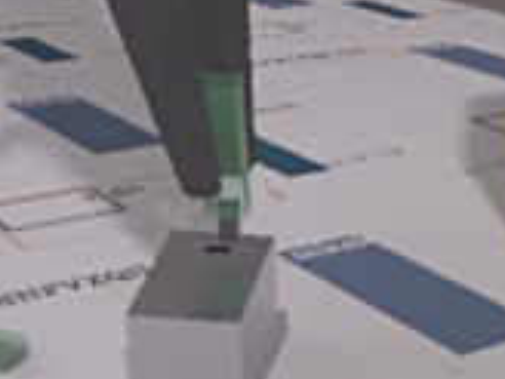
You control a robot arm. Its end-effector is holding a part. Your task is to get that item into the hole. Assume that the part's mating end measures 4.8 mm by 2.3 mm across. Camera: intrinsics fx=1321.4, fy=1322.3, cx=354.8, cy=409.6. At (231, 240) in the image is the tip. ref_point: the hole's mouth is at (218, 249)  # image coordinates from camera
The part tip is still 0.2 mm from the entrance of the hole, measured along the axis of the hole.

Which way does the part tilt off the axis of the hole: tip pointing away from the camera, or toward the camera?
away

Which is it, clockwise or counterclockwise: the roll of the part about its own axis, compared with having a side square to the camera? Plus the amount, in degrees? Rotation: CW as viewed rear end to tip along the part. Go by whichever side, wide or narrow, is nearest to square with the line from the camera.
Can't tell exactly from this view: probably between 52 degrees clockwise and 15 degrees counterclockwise. A closer look or another angle would help.

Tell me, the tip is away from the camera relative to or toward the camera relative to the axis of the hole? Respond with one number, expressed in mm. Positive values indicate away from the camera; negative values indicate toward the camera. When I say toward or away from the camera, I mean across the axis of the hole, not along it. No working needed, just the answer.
3.7

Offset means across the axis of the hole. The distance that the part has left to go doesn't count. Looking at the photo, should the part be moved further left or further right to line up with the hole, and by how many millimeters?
Further left, 3.0 mm

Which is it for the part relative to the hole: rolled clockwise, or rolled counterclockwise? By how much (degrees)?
Hard to tell from this view: somewhere between 47 degrees clockwise and 21 degrees counterclockwise. I'd look again from closer, or from another side.

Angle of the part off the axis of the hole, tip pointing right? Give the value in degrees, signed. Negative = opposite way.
2

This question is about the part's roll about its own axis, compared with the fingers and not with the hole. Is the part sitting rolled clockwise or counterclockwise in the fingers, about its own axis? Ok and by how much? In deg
Unclear from this view: somewhere between 27 degrees clockwise and 41 degrees counterclockwise. A closer look or another angle would help.

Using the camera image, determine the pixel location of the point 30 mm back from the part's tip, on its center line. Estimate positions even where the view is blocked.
(220, 117)

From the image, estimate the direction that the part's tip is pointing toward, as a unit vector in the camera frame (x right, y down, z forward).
[0.02, 0.79, 0.62]

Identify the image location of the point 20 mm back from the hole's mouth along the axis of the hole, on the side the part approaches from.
(212, 166)

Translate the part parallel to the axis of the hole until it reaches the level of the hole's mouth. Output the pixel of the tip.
(231, 241)

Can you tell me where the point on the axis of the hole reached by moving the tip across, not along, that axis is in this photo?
(218, 248)
